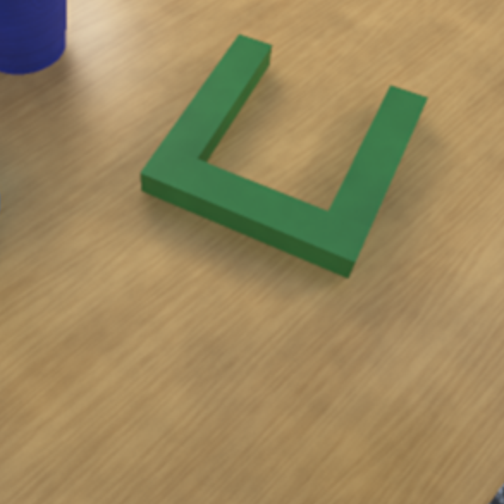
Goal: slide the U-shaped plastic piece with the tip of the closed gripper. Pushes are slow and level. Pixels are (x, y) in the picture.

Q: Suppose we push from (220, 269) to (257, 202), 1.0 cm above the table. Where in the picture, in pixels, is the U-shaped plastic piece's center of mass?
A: (279, 157)

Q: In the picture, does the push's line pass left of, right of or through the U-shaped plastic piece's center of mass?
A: Through it

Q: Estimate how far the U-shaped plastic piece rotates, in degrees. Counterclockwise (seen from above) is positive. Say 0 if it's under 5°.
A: 0
